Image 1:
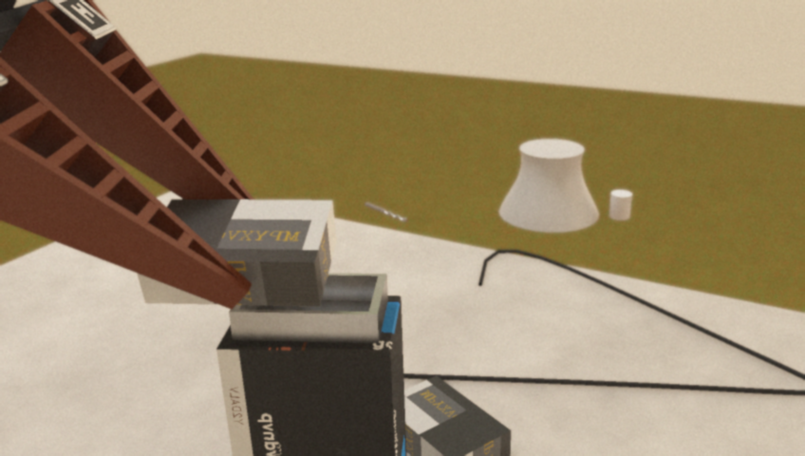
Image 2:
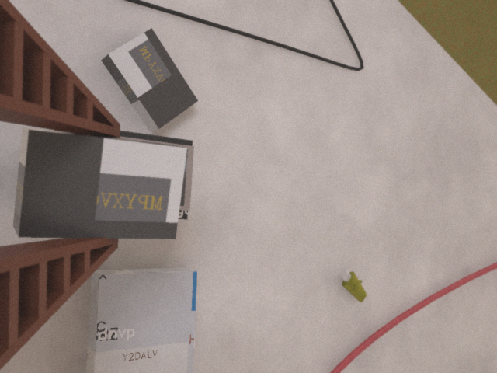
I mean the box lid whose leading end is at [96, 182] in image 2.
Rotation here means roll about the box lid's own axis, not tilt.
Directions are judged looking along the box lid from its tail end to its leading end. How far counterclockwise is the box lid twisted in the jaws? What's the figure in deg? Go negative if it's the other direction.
-2.9
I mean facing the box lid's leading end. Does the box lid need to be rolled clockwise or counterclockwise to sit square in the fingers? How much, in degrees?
2.9° clockwise
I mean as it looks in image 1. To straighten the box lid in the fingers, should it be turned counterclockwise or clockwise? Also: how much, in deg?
2.9° counterclockwise
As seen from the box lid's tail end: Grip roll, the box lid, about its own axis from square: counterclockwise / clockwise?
Clockwise
